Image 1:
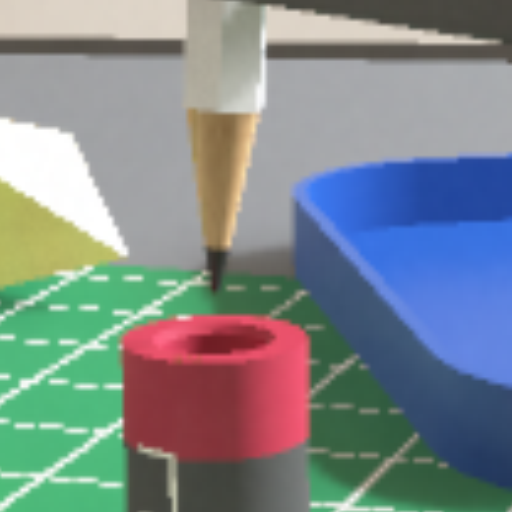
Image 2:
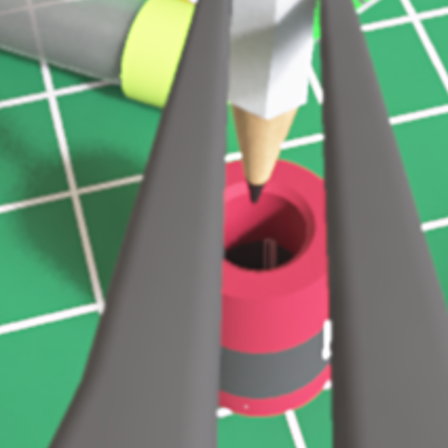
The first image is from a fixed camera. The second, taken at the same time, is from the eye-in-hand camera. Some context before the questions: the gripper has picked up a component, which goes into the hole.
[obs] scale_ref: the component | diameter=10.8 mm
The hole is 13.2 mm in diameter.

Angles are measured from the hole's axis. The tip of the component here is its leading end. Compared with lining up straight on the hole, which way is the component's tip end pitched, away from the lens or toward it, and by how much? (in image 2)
Away from the lens, 2°
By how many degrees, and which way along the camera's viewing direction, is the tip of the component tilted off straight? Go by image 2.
2° away from the camera
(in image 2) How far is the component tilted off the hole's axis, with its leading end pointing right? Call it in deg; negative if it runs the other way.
-4
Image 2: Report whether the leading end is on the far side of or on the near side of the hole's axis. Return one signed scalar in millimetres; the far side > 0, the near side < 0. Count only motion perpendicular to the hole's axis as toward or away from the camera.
-1
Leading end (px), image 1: x=215, y=291
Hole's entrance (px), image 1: x=214, y=338
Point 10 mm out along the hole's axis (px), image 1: x=212, y=261
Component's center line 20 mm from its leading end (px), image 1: x=221, y=134
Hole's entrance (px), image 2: x=258, y=225
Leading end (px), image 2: x=254, y=200
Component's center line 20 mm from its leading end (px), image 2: x=263, y=102
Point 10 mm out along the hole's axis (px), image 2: x=257, y=178
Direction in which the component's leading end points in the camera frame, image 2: [-0.07, 0.72, 0.70]
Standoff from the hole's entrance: 6 mm
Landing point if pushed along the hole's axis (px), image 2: x=254, y=229
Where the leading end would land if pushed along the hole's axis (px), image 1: x=216, y=339
